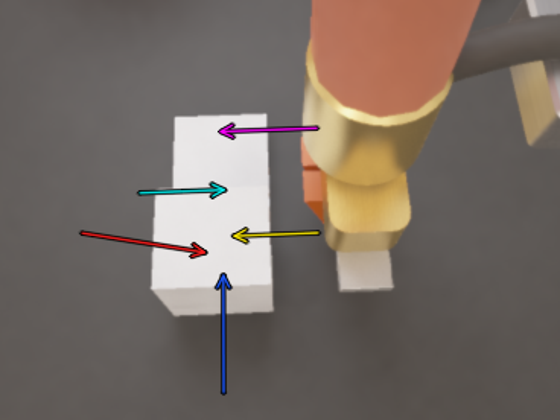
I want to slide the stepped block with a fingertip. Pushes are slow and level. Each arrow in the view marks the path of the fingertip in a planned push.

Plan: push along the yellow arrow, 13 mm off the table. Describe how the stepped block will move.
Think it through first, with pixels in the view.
The push goes from [318, 232] to [234, 236].
In the view, it goes mostly left.
The center of mass is at [219, 230]. Projected to the push's height, it's at [221, 237].
The push's line passes through the center of mass.
Pushing left, through the center of mass, slides it with almost no turn.
Answer: It slides along with almost no turn.
